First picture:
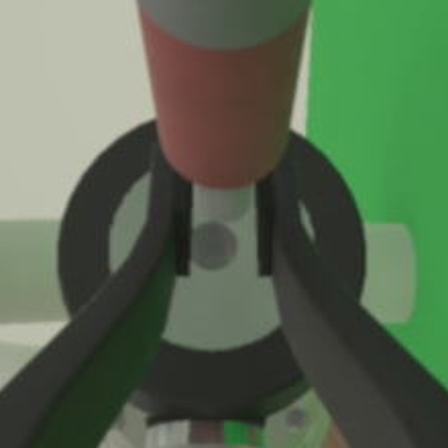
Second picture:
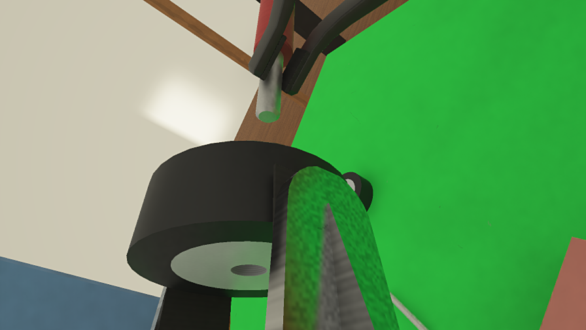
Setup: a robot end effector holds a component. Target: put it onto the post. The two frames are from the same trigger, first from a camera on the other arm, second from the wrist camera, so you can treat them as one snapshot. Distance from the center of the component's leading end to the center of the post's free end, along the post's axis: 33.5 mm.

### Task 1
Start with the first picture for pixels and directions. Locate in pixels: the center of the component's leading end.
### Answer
(212, 245)
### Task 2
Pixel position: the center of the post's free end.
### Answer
(224, 197)
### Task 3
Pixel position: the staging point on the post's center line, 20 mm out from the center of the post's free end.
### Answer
(224, 228)
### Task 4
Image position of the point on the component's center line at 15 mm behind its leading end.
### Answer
(211, 271)
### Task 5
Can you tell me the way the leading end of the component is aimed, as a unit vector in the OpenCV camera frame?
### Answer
[0.01, -0.50, -0.86]
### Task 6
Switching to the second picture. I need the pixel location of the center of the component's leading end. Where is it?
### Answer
(253, 202)
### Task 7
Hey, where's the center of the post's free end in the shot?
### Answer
(267, 117)
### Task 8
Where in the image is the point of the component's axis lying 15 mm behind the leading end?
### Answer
(250, 253)
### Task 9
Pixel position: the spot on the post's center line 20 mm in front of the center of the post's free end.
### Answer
(263, 165)
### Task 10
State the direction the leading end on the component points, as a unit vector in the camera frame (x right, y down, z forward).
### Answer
[-0.03, -0.80, 0.60]
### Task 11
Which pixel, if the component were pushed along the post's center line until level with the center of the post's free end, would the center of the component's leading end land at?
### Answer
(262, 114)
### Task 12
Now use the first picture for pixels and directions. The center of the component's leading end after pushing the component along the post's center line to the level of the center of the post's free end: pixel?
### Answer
(209, 196)
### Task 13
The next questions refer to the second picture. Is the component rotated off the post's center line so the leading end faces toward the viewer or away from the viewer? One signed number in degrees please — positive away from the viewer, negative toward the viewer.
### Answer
5.8
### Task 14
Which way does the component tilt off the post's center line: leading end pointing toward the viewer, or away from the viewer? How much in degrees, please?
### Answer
away, 5.8°
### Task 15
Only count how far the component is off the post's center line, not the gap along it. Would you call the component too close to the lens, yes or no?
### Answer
Yes
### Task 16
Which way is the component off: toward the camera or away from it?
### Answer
Toward the camera, 1 mm.
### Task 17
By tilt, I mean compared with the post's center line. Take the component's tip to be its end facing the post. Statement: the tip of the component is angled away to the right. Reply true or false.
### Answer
false
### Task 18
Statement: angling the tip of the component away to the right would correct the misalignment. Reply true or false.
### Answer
true
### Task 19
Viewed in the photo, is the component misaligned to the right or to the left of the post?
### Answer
Left
